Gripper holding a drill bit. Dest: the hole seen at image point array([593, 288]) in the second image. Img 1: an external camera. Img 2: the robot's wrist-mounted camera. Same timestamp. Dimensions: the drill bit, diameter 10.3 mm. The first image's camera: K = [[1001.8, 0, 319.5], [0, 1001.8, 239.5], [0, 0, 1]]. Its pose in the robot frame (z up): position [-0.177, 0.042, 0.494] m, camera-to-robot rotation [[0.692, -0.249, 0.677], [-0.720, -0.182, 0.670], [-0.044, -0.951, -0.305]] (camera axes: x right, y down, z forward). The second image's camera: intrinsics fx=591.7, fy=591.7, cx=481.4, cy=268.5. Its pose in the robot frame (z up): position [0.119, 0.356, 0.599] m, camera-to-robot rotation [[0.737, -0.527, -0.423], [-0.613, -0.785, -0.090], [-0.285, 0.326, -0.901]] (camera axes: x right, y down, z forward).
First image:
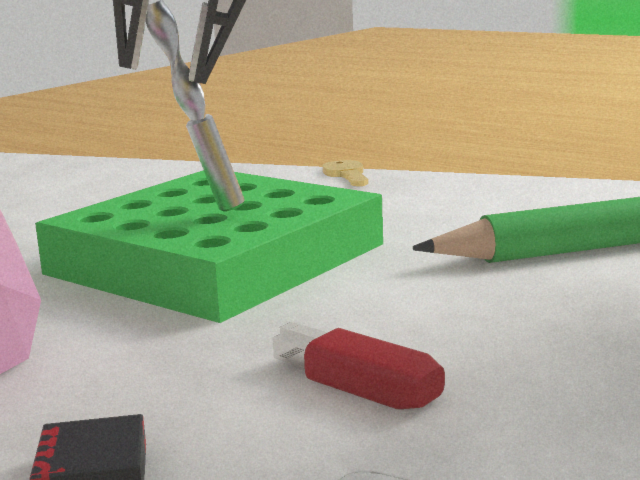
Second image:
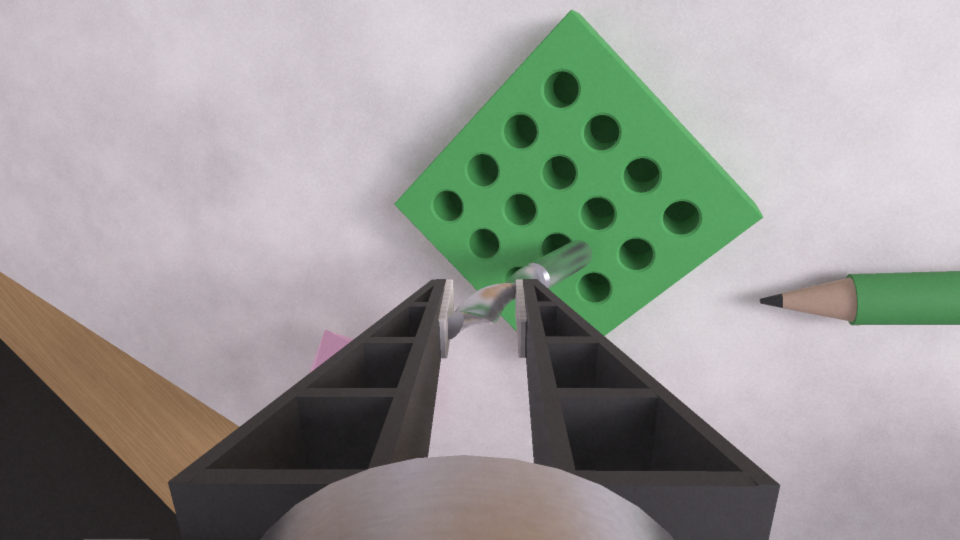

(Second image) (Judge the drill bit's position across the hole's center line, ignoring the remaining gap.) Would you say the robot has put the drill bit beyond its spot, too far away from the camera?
No

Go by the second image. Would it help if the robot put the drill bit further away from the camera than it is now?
Yes

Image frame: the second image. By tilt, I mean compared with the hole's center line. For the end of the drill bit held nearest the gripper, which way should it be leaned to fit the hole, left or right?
right
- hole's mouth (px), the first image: [249, 226]
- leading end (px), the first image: [232, 206]
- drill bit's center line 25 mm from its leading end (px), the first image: [208, 145]
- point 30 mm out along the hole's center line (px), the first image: [244, 145]
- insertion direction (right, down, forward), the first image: [0.04, 0.95, 0.31]
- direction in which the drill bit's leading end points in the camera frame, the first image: [0.33, 0.90, 0.29]
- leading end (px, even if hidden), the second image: [580, 253]
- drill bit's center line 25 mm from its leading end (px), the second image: [548, 271]
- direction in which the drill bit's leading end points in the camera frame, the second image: [0.55, -0.26, 0.80]
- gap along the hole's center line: 3.7 mm
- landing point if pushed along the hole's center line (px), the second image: [581, 250]
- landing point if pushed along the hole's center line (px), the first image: [233, 216]

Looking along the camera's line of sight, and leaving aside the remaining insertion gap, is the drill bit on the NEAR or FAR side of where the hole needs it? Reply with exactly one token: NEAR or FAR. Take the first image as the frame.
FAR

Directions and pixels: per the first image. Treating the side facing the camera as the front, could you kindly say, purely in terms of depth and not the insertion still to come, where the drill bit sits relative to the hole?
Behind it
